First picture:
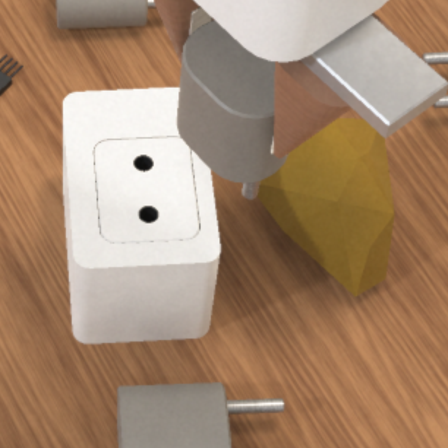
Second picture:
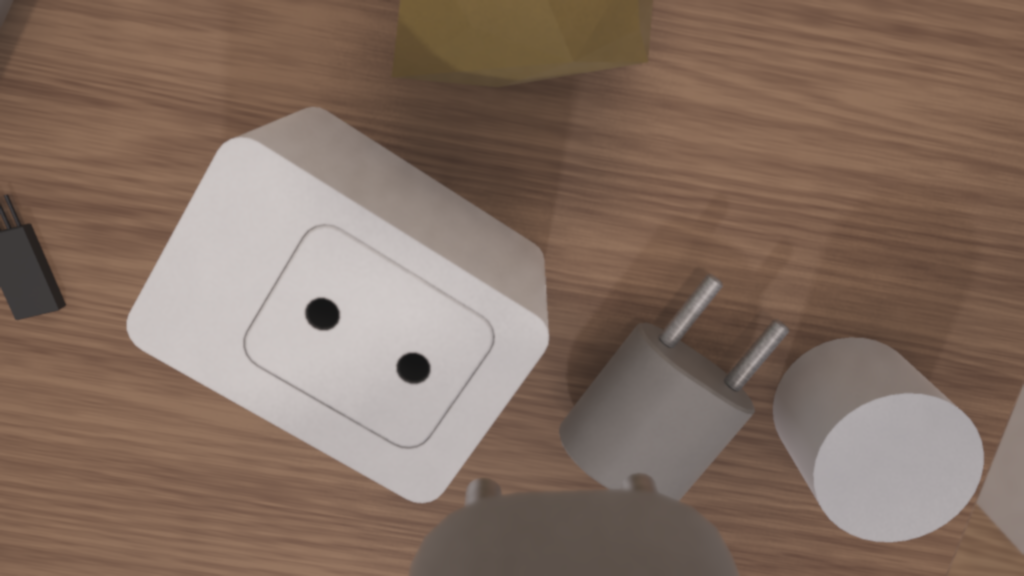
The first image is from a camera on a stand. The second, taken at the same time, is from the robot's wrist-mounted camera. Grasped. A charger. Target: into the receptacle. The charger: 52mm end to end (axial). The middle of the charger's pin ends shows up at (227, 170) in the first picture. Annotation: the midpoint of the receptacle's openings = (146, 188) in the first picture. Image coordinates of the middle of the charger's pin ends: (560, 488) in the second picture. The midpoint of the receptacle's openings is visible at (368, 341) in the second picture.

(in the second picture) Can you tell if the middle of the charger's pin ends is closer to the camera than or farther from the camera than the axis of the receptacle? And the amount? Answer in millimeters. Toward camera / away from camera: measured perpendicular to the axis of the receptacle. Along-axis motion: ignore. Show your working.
The second picture: tip at (560, 488), receptacle at (368, 341)
The first picture: tip at (227, 170), receptacle at (146, 188)
Let g be the gap along the axis, d the offset away from the second picture's camera, and s the offset to the right in the second picture
s ≈ 32.1 mm
In the second picture it looks 6.2 mm out along the axis: 0.41 g + 0.88 d - 0.23 s = 6.2
In the first picture it looks 6.6 mm out along the axis: 0.54 g - 0.41 d - 0.74 s = 6.6
Solving: g = 50.2 mm, d = -7.9 mm
Final answer: closer, 7.9 mm
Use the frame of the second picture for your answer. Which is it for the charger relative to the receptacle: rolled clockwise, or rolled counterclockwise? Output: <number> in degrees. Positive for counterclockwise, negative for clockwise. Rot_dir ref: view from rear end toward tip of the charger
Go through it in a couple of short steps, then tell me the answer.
Across its tip, its midline runs from (466, 491) to (654, 485)
Matched to the receptacle, that would run from (481, 443) to (636, 532)
So it's rolled about 35° counterclockwise
Final answer: 35
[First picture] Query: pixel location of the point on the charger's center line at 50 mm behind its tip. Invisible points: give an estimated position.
(241, 69)
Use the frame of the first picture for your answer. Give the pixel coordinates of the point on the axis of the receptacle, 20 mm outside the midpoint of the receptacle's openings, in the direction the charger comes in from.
(148, 153)
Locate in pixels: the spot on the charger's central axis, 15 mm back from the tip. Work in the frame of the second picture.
(568, 566)
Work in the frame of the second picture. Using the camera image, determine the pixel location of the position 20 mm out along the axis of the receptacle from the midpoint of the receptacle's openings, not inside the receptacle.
(345, 388)
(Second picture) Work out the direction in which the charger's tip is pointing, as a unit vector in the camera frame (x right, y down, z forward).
[-0.01, -0.33, 0.95]
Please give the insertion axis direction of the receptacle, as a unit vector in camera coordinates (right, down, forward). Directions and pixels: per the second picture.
[0.01, -0.31, 0.95]
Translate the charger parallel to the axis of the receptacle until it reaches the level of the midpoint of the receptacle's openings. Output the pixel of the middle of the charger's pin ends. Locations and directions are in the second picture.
(551, 338)
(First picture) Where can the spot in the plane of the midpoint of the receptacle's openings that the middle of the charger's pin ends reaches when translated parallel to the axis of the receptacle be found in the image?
(214, 261)
